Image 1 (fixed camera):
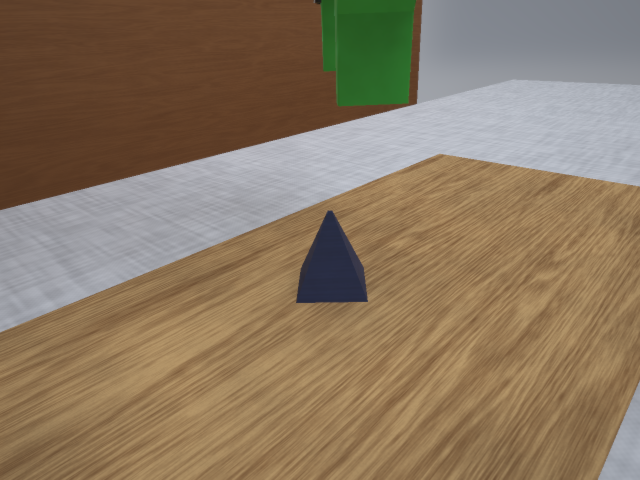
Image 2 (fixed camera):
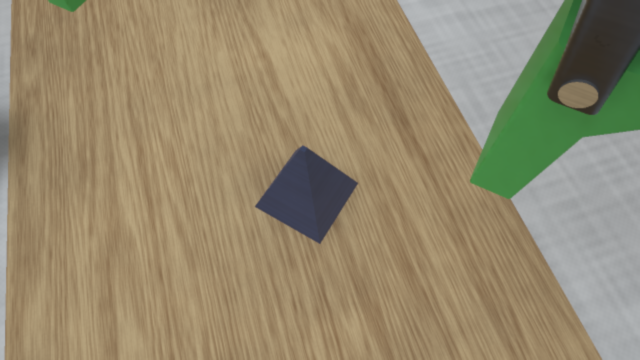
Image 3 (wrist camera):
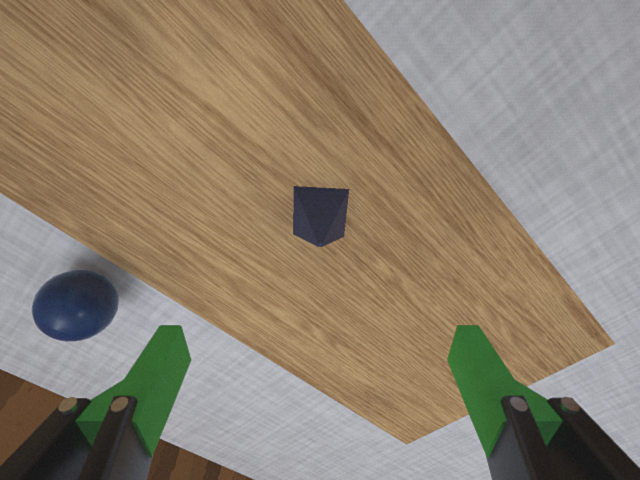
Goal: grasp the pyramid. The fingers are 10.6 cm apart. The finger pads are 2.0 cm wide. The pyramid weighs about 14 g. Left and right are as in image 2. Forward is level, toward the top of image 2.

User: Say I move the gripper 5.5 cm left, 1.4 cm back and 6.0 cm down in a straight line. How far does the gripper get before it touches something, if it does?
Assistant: All the way
